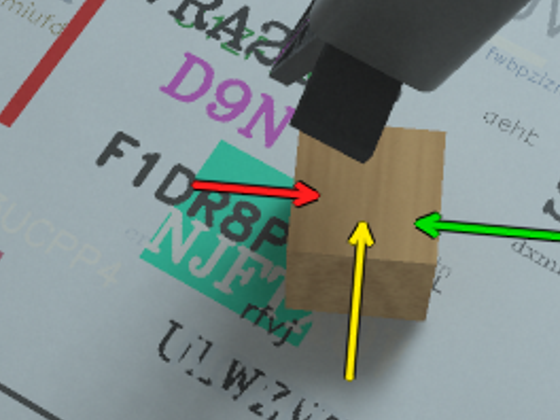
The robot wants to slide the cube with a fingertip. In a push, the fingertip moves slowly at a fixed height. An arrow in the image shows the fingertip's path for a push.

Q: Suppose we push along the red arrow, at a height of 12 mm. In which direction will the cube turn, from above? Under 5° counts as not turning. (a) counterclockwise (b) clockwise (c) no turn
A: b
